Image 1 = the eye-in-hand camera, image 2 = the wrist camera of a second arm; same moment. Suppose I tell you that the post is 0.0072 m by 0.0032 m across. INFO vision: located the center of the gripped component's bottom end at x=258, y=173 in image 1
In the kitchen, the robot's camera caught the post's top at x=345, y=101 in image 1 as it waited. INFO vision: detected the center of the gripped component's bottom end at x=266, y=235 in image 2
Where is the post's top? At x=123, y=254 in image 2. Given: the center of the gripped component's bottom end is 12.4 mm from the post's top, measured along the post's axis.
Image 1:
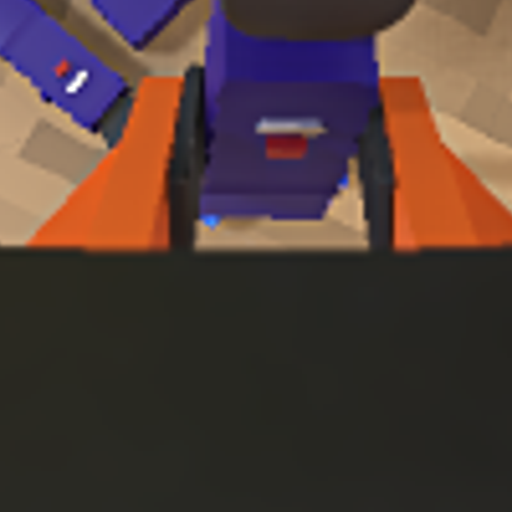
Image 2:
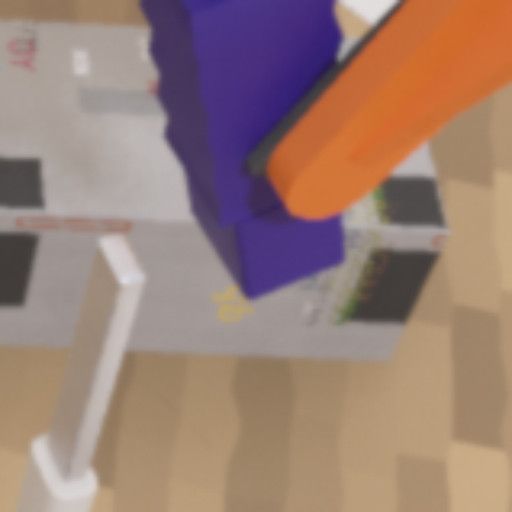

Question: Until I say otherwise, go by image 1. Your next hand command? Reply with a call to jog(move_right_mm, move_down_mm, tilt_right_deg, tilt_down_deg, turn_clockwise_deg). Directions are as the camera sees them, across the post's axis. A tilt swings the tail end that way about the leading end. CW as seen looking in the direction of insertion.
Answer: jog(10.8, -9.9, -6, 17, 0)
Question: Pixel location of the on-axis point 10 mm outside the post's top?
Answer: x=349, y=92
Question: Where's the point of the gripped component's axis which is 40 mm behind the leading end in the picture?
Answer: x=299, y=17
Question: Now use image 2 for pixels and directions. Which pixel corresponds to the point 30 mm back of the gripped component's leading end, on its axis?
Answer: x=240, y=29
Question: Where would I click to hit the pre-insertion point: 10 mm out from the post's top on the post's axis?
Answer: x=139, y=194
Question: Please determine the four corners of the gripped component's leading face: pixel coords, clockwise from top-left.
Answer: x=188, y=209, x=285, y=169, x=349, y=262, x=247, y=304
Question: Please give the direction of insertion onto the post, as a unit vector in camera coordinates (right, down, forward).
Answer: [-0.05, 0.60, 0.80]
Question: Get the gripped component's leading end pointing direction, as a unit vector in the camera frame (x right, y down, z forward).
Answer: [0.27, 0.59, 0.76]
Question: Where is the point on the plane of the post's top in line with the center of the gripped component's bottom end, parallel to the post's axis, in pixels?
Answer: x=240, y=308
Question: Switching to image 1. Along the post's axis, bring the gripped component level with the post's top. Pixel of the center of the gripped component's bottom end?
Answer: x=260, y=178
